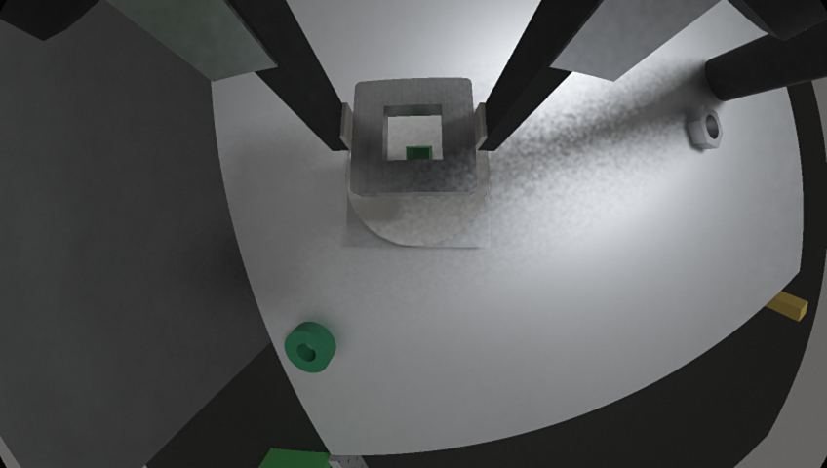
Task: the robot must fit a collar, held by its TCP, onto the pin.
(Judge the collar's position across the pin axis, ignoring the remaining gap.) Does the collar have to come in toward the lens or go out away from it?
in

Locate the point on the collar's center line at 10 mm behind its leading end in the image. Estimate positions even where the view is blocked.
(412, 133)

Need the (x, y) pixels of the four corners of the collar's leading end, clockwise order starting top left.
(361, 94), (468, 91), (473, 196), (357, 197)

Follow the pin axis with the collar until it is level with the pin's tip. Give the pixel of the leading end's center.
(416, 150)

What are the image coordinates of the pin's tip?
(418, 157)

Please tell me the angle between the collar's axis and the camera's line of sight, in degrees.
19

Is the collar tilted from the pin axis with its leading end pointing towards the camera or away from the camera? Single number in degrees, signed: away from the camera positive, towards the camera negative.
0

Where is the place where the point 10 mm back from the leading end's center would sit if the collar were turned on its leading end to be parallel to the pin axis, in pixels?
(412, 133)

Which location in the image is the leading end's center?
(414, 140)

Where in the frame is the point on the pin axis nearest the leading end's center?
(416, 148)

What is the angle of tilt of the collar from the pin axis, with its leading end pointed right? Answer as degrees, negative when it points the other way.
0
